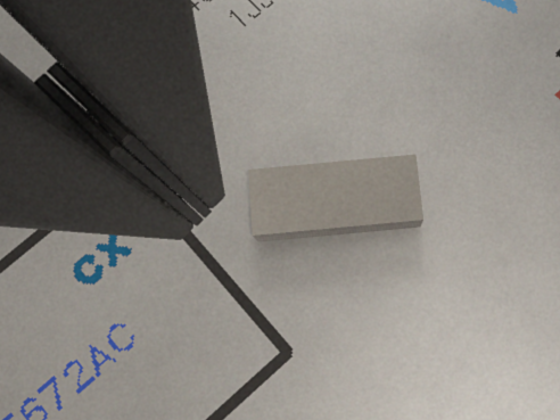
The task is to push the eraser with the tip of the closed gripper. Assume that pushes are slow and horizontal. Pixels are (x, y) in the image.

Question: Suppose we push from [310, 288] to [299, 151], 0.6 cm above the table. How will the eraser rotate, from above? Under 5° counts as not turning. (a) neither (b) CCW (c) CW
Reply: c
